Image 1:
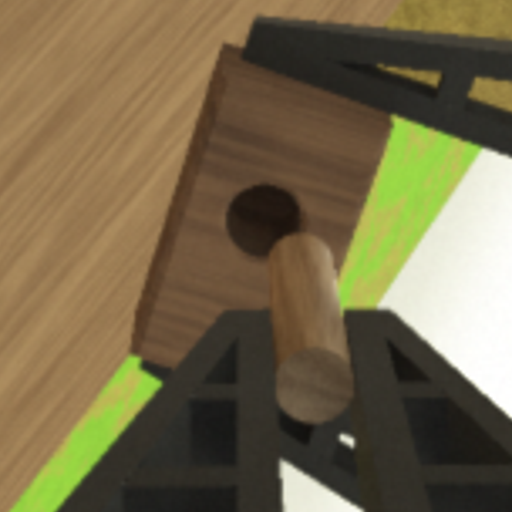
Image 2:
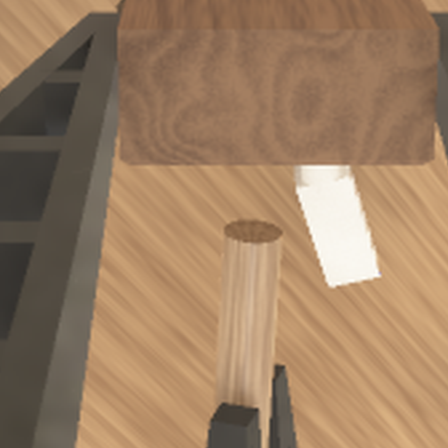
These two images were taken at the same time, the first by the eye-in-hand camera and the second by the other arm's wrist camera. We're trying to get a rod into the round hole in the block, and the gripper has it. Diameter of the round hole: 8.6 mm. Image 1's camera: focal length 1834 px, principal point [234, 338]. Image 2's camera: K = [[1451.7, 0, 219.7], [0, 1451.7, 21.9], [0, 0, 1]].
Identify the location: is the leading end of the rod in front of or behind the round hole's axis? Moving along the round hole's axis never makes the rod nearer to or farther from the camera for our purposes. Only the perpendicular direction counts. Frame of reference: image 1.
Behind
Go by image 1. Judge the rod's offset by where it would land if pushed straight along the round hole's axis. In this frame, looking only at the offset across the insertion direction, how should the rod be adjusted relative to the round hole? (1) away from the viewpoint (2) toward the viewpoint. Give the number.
2
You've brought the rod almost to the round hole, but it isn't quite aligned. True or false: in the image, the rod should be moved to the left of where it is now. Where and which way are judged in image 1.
True
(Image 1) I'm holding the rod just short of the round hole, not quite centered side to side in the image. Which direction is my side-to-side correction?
Leftward.
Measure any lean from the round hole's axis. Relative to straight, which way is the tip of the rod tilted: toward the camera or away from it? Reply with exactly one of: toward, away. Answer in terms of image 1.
away
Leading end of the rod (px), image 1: [300, 264]
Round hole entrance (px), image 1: [264, 222]
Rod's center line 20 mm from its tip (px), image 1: [306, 321]
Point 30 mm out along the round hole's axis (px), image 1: [268, 317]
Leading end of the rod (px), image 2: [252, 231]
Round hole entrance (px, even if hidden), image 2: [250, 138]
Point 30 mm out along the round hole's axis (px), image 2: [249, 370]
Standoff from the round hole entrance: 10 mm
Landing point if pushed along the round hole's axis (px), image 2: [253, 149]
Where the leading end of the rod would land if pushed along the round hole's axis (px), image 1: [297, 235]
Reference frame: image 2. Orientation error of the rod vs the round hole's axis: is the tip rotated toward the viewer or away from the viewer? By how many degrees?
1 degree toward
